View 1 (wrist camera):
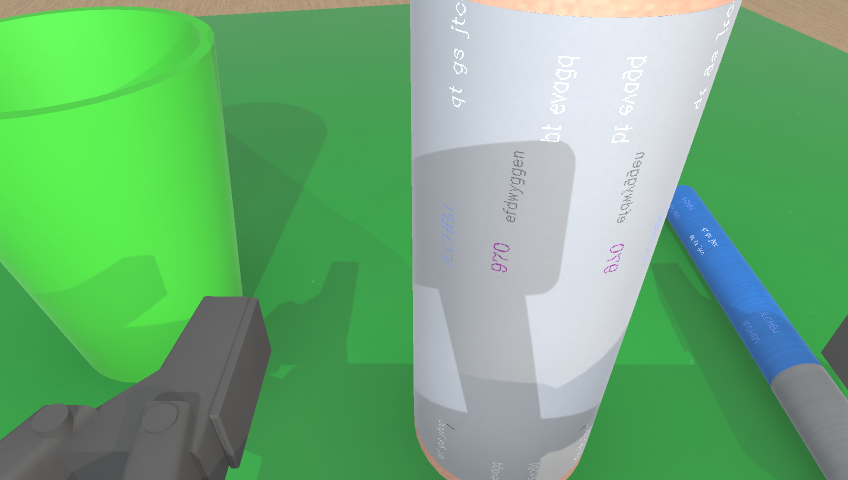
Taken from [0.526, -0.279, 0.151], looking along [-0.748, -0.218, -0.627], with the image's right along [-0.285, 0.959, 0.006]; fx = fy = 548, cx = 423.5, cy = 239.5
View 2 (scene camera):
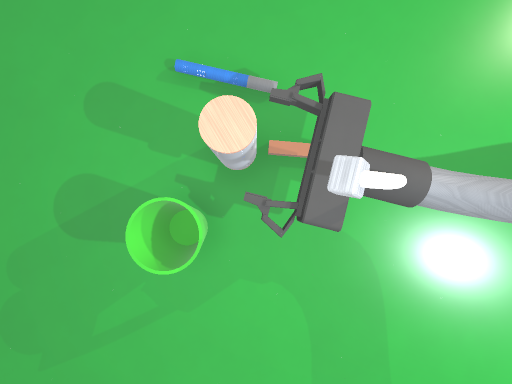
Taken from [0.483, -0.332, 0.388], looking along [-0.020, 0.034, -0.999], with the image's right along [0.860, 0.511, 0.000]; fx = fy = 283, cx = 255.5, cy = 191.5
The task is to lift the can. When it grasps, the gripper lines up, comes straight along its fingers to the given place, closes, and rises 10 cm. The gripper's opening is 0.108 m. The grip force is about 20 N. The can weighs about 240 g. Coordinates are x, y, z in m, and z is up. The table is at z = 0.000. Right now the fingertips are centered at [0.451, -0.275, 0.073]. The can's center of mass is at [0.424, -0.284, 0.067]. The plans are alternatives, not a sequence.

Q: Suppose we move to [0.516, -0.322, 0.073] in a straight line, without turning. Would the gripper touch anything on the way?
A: No

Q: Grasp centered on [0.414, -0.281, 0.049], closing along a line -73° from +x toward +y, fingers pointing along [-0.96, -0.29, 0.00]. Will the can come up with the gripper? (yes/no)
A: yes

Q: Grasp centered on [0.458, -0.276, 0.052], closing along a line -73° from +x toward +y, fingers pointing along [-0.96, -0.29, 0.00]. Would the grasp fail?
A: Yes

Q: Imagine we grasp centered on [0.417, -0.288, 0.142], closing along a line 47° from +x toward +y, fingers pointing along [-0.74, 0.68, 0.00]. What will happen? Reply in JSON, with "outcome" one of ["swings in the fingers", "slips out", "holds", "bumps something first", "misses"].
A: {"outcome": "slips out"}

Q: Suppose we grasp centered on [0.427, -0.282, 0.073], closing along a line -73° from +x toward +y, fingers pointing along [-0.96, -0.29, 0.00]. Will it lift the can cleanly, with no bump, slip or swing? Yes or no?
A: Yes

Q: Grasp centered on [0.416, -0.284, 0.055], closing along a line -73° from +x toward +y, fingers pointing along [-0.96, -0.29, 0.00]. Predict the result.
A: It's held firmly, and lifts cleanly.
